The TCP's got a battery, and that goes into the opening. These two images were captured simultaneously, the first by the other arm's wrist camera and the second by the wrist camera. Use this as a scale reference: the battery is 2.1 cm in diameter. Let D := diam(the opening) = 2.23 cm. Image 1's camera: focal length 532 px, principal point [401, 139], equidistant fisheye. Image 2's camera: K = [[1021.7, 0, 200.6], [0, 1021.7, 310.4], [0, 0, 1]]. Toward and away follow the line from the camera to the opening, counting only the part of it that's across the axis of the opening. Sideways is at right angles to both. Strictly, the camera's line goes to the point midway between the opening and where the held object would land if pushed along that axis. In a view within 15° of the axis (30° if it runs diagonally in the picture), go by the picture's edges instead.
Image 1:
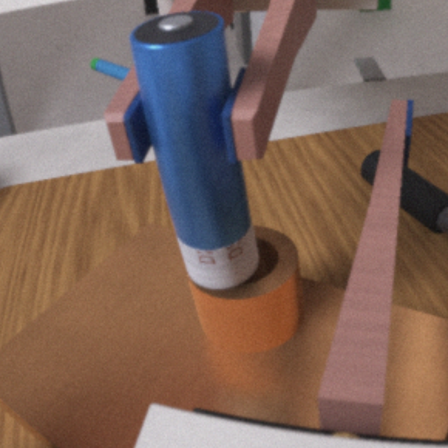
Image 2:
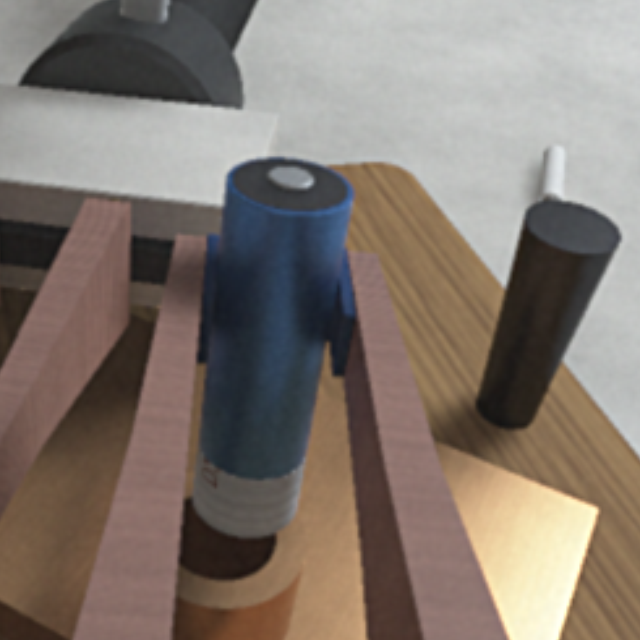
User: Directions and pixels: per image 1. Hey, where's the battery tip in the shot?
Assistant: [222, 262]
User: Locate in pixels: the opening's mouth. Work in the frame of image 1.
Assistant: [241, 259]
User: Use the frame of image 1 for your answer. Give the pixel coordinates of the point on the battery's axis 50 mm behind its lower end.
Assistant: [189, 108]
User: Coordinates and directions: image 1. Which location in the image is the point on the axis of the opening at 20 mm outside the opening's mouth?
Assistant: [232, 203]
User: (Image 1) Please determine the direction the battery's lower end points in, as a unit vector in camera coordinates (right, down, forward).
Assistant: [-0.04, 0.84, 0.54]
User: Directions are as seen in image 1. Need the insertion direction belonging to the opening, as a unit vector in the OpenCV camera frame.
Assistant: [-0.03, 0.89, 0.46]
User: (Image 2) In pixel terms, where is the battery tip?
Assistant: [244, 500]
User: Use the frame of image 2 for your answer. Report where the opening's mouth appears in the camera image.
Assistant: [220, 534]
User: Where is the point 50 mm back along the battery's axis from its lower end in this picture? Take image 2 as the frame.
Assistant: [275, 287]
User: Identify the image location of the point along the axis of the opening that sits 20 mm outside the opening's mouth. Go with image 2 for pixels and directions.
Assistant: [230, 464]
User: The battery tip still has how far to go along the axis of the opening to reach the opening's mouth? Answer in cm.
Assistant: 0.39 cm
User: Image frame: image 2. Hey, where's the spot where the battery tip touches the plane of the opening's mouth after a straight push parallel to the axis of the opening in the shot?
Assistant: [242, 512]
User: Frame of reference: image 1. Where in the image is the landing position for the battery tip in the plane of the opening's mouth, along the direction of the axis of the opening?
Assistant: [225, 272]
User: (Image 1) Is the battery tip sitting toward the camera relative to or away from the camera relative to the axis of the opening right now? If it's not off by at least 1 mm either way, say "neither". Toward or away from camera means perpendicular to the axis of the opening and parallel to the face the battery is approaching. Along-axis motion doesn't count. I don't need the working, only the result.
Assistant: toward
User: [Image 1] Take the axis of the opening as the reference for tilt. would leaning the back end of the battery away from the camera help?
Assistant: yes
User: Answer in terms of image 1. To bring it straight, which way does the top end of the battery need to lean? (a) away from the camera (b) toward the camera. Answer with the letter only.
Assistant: a
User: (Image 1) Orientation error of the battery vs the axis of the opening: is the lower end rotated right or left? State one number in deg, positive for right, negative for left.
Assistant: 1.5
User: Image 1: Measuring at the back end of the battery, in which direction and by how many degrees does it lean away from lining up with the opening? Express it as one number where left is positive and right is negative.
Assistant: +1.5°
